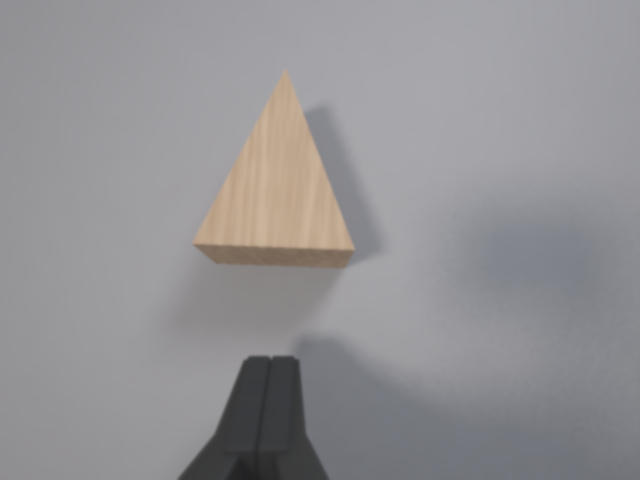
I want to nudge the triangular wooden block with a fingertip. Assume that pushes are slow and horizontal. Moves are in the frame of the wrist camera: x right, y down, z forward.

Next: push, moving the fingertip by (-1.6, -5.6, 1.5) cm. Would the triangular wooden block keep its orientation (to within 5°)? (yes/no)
no
